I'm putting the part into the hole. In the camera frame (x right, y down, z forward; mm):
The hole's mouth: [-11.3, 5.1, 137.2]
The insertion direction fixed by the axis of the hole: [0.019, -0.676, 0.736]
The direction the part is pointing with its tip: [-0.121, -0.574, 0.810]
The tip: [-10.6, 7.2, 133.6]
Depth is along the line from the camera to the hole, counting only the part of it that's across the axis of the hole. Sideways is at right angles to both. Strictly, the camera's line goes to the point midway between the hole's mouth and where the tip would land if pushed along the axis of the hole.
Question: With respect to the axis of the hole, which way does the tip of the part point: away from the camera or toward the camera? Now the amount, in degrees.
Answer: 8° away

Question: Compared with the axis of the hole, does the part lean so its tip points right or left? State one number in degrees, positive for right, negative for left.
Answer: -7

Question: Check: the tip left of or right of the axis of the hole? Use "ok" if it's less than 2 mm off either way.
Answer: ok

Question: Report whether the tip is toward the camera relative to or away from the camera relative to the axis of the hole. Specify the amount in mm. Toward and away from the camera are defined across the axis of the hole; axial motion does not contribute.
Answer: 1.1 mm toward
